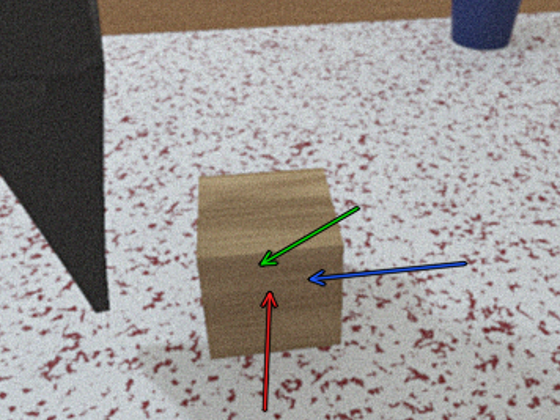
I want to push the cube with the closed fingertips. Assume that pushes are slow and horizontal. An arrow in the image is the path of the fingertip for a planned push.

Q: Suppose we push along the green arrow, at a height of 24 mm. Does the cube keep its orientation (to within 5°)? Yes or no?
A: No
